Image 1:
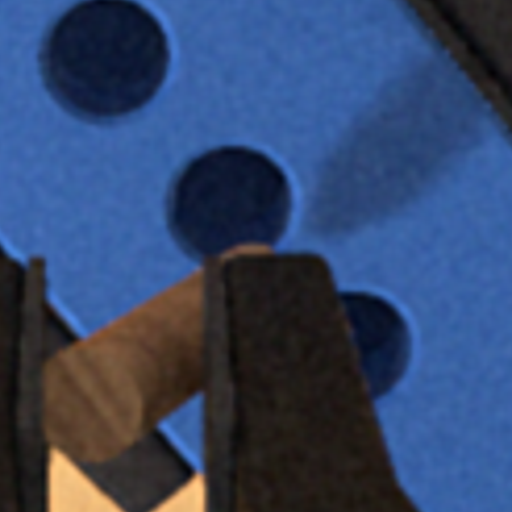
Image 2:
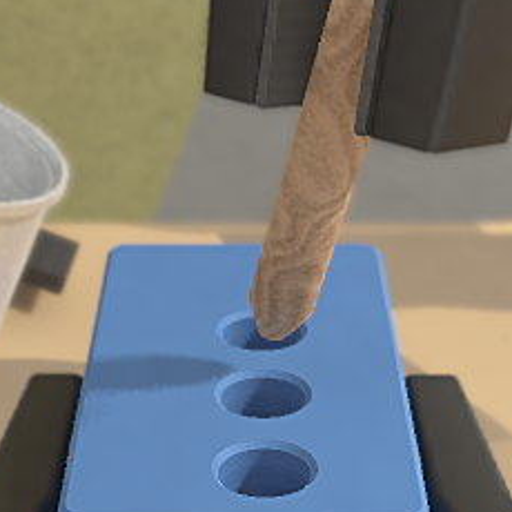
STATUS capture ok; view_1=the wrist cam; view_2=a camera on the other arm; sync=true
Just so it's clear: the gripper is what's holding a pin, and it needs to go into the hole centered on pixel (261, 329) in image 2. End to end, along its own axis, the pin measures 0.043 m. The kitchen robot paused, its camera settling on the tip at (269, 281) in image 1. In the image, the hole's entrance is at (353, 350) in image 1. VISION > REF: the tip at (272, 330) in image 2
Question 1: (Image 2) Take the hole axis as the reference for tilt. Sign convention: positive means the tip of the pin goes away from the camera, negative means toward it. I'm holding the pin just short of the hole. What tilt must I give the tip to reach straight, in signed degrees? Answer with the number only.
-14

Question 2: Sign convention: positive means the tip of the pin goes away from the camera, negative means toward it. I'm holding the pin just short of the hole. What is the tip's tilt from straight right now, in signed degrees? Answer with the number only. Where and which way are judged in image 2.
14

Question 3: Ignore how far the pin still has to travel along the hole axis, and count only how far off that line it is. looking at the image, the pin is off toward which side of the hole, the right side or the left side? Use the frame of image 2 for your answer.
the right side

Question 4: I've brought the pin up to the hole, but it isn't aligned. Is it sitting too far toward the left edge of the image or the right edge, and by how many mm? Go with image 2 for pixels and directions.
The right edge, 1.2 mm

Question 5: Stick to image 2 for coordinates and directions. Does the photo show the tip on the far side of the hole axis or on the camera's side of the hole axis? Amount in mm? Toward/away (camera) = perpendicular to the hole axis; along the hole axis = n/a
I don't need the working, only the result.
9.7 mm to the camera's side

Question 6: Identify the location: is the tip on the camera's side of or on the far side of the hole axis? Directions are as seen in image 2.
camera's side
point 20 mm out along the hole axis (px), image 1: (376, 425)
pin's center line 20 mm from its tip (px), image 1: (193, 333)
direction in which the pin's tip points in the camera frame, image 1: [0.30, -0.22, 0.93]
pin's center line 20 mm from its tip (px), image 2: (316, 187)
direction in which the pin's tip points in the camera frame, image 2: [-0.21, 0.69, 0.69]
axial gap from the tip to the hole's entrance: 4.9 mm
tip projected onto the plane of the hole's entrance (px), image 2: (271, 369)
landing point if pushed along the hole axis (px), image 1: (265, 266)

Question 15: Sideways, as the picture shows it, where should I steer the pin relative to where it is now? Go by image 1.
Further right

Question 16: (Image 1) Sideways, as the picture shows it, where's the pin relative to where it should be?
Too far left
